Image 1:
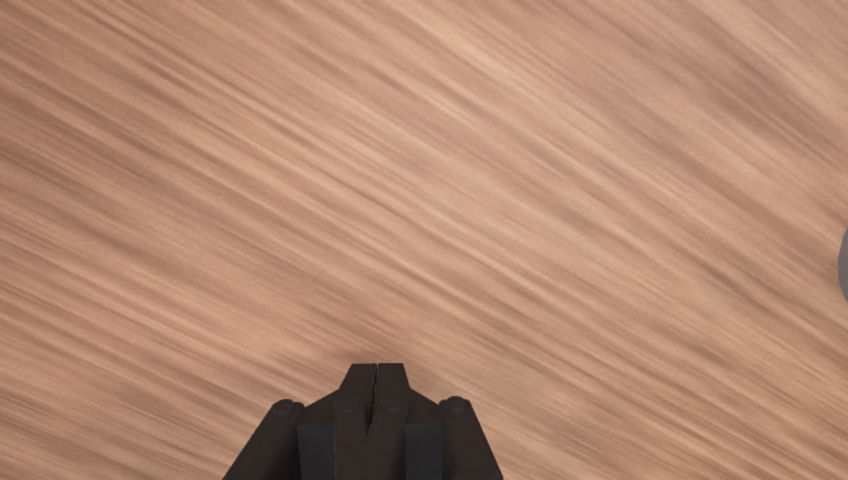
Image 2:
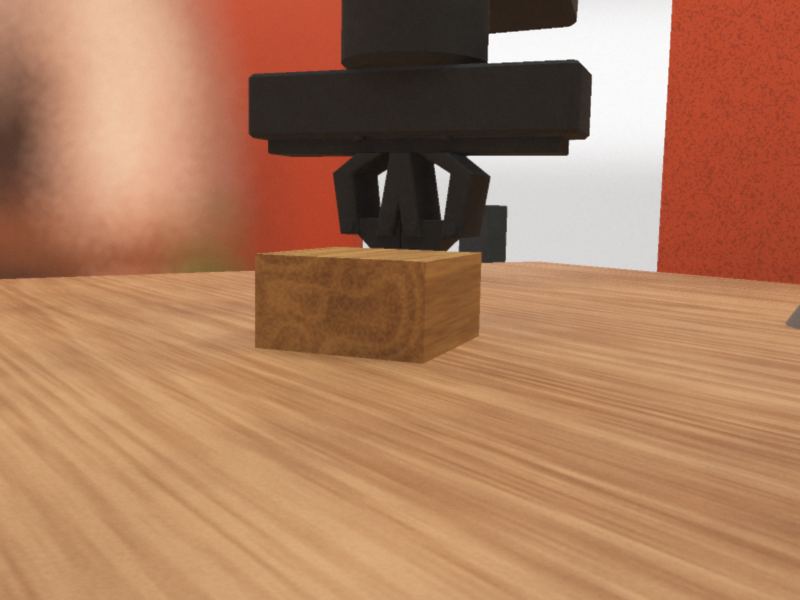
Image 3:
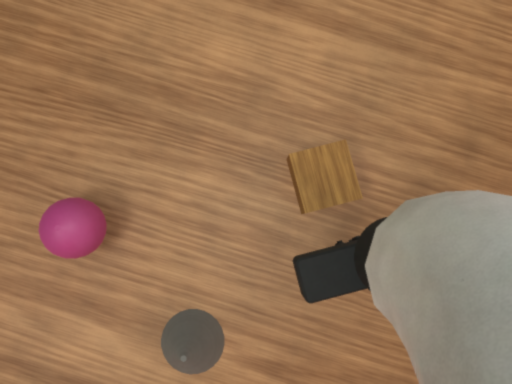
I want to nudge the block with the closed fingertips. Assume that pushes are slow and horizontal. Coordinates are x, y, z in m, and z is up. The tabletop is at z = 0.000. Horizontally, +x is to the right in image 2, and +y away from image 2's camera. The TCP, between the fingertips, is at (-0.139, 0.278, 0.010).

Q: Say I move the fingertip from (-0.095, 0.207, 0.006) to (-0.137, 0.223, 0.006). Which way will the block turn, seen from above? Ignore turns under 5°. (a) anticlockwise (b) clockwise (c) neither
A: a
